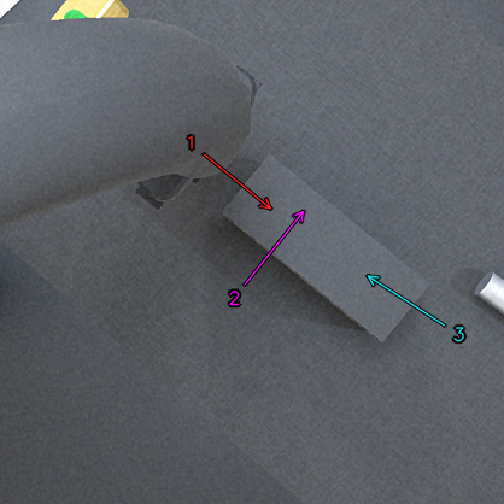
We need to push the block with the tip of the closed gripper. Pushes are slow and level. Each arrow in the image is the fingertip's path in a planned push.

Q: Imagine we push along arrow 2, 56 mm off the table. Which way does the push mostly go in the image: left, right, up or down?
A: up

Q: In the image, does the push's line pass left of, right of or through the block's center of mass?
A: Left of it

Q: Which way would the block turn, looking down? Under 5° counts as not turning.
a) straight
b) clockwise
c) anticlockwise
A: b
